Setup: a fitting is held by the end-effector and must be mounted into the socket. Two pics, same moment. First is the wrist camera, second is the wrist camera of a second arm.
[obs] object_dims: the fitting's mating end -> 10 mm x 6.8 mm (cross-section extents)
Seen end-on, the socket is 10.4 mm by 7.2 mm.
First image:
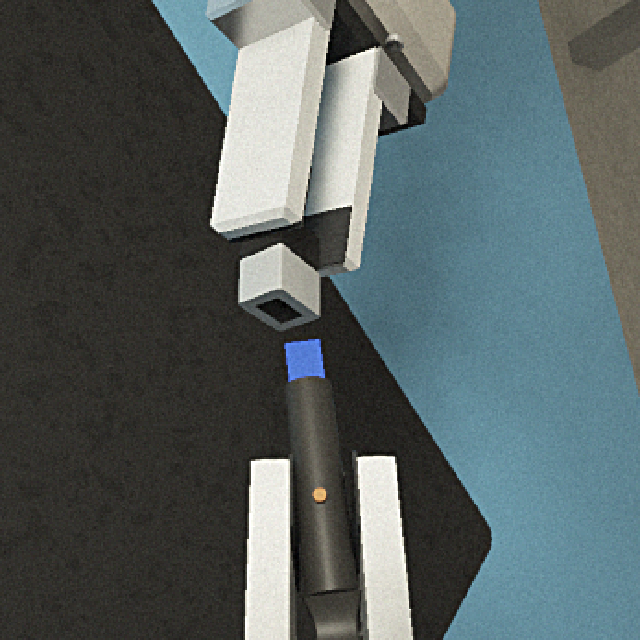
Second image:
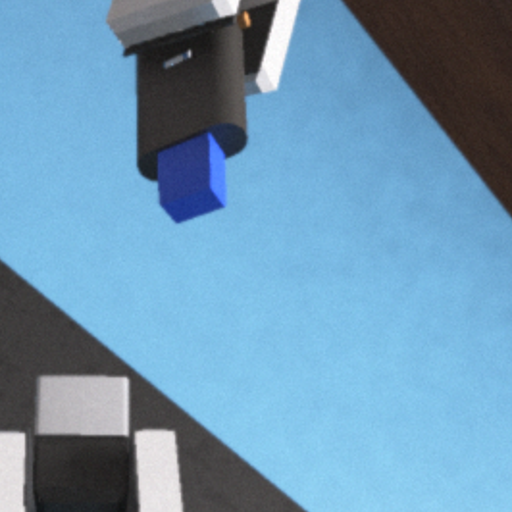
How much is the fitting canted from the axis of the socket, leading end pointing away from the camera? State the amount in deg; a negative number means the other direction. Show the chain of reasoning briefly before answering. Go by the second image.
Leading end at (192, 206)
30 mm back along its center line: (188, 67)
If it were straight, that would be at (186, 85)
The difference has a component of 19.5 px towards the camera
At about 4.71 px/mm, that's 19.5 / 4.71 = 4.1 mm
Its rear end leans asin(4.1 / 30) = 8° that way, so its leading end points away from the camera
=> +8
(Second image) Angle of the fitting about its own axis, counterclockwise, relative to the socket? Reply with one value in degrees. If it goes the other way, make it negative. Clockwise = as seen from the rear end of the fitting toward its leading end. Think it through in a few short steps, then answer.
Across its leading end, its midline runs from (168, 215) to (217, 197)
Matched to the socket, that would run from (165, 206) to (219, 206)
So it's rolled about 32° clockwise
=> -32
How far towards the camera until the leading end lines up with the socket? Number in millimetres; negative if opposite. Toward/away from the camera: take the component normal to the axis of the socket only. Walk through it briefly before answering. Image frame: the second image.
The second image: leading end at (192, 206), socket at (82, 395)
The first image: leading end at (304, 354), socket at (279, 310)
Let g be the gap along the axis, d the offset away from the second image's camera, and s the offset to the right in the second image
s ≈ 20.7 mm
In the second image it looks 33.5 mm out along the axis: 0.86 g - 0.5 d + 0.04 s = 33.5
In the first image it looks 5.0 mm across the axis (right is positive): -0.82 d - 0.58 s = 5.0
Solving: g = 25.9 mm, d = -20.7 mm
=> -20.7
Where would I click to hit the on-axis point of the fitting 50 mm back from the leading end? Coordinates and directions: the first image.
(333, 596)
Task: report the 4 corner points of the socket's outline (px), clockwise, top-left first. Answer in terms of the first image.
(255, 306), (278, 297), (303, 315), (281, 323)
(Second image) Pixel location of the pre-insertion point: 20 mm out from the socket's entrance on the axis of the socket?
(84, 308)
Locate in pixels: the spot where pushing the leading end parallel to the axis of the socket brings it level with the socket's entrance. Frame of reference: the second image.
(199, 328)
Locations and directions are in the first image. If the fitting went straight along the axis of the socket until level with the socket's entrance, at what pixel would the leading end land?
(305, 241)
